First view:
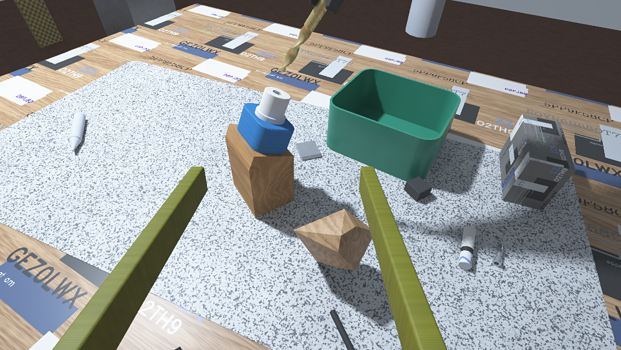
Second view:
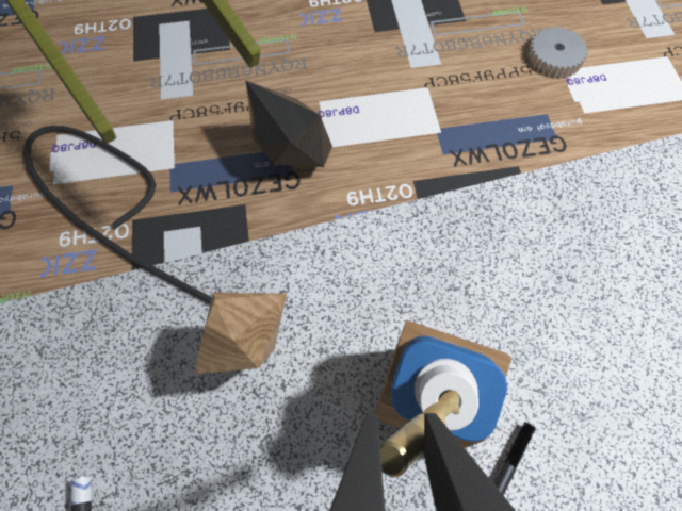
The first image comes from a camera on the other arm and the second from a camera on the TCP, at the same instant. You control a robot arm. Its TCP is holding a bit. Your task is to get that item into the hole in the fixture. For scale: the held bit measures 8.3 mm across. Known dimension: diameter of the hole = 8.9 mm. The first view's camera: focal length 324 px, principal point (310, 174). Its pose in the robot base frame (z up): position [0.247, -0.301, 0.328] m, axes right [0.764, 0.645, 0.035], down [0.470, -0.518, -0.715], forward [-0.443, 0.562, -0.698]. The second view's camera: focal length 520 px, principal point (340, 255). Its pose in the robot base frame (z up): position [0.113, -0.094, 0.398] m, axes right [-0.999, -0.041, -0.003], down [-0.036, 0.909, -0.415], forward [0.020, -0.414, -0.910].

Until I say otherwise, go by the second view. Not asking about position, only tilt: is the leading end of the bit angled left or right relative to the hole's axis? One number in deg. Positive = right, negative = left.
16

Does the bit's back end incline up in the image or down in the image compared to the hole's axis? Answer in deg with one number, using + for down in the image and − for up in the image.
-1

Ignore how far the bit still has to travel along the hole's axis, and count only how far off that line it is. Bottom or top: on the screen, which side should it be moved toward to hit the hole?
bottom

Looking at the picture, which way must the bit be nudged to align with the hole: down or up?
Down
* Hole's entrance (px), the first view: (278, 92)
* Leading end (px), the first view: (281, 70)
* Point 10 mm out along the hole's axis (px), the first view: (281, 81)
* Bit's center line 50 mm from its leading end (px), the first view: (316, 15)
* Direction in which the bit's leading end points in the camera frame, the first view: [-0.55, 0.60, 0.58]
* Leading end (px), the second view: (454, 401)
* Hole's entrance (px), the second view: (449, 401)
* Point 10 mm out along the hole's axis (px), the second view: (451, 408)
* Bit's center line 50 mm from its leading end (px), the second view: (415, 437)
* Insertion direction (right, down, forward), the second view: [0.14, 0.04, 0.99]
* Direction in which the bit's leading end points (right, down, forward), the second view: [0.41, 0.06, 0.91]
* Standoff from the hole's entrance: 19 mm
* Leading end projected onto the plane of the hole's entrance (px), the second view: (450, 389)
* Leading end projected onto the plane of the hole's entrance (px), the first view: (274, 92)

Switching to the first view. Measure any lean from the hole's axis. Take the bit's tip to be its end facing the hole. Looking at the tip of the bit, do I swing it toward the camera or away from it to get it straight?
Toward

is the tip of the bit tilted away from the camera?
yes
